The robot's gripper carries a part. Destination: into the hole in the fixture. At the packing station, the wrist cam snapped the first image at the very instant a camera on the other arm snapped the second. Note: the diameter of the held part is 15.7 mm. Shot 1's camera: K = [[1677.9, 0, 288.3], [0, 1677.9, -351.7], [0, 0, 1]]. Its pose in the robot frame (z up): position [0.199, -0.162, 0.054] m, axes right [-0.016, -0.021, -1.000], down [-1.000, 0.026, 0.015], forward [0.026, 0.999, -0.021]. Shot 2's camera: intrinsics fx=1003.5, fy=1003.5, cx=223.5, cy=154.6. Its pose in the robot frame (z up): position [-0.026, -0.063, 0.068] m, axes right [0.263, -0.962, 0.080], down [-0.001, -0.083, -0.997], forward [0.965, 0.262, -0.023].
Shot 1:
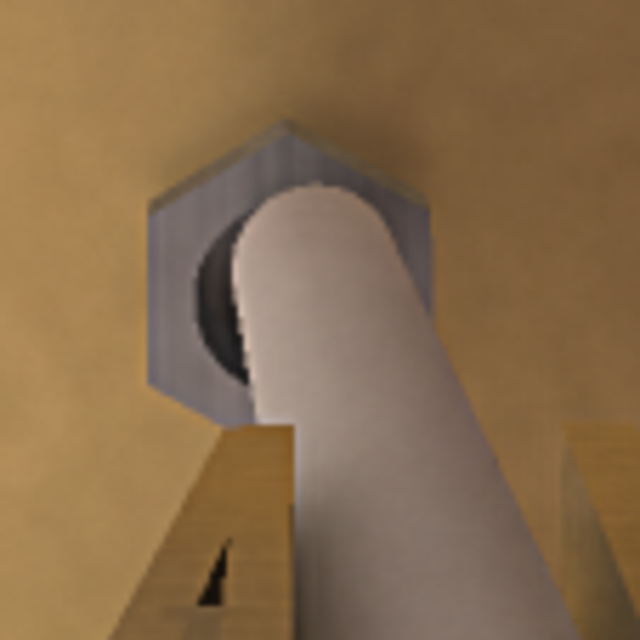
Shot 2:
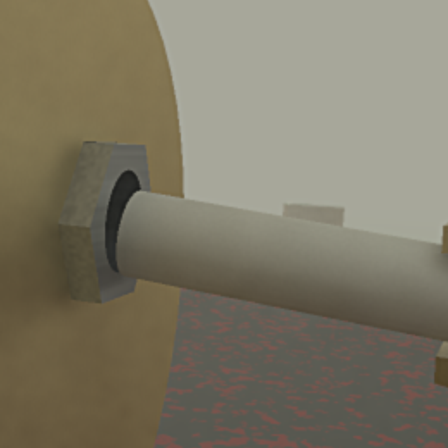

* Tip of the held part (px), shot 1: [314, 267]
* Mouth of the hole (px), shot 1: [290, 298]
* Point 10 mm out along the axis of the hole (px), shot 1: [292, 339]
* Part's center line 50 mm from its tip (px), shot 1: [398, 532]
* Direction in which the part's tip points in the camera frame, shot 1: [-0.09, 0.02, 1.00]
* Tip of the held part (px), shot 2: [133, 233]
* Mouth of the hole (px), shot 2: [124, 221]
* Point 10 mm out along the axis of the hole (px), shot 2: [177, 226]
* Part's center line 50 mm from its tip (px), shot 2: [410, 286]
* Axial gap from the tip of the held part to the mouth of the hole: 0.7 mm
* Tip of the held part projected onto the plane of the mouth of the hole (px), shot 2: [129, 233]
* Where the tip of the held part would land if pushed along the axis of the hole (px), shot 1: [314, 265]

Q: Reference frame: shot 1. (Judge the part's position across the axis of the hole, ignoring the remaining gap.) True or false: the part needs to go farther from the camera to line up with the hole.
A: True

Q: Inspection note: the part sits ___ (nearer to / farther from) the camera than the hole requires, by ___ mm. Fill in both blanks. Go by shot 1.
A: Nearer to, 3.0 mm

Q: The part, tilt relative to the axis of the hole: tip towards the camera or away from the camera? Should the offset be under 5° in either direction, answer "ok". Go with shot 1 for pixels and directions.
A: ok

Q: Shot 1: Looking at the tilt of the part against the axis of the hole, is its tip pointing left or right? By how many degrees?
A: Left, 4°

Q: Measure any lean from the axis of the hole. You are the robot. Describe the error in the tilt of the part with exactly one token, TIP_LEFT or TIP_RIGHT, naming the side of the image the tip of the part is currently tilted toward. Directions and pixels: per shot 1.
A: TIP_LEFT
